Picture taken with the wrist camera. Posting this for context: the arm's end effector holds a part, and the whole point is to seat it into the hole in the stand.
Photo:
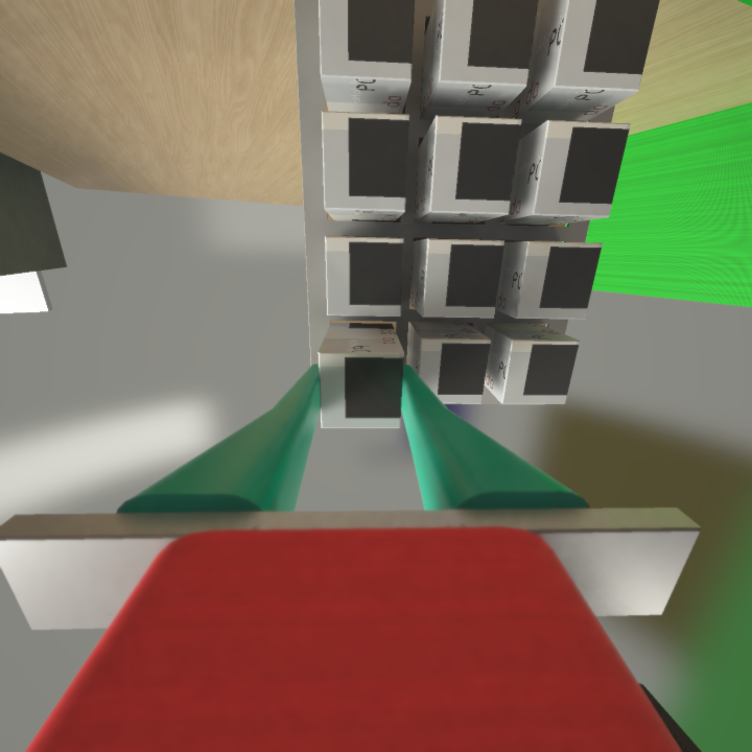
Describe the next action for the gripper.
It's lined up and straight, so push it straight in.

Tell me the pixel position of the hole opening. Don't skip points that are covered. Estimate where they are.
(363, 352)

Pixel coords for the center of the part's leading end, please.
(361, 352)

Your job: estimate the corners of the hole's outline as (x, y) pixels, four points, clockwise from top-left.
(330, 320), (396, 321), (393, 383), (331, 382)

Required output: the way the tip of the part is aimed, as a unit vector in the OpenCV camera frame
[-0.04, -0.34, 0.94]

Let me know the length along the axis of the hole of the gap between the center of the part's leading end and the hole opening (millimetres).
2 mm

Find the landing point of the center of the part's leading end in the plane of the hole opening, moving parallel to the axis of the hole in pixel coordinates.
(361, 351)

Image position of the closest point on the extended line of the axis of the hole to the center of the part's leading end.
(363, 354)
